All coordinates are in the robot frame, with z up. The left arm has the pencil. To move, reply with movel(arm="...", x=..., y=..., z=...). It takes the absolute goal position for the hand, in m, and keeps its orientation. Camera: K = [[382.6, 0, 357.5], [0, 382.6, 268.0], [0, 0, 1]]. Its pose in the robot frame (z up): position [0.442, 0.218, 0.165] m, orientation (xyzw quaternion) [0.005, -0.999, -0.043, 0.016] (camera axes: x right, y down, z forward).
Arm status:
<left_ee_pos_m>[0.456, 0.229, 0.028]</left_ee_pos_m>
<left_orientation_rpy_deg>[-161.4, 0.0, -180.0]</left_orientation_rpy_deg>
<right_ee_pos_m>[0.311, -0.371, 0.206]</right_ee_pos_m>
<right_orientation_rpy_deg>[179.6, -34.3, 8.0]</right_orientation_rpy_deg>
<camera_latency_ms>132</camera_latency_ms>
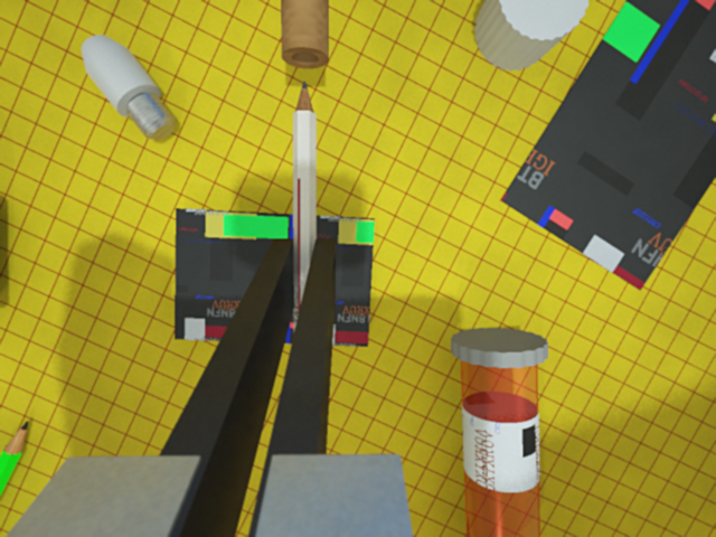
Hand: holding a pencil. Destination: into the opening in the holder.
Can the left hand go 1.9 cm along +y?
movel(arm="left", x=0.456, y=0.248, z=0.028)

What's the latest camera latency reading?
132 ms
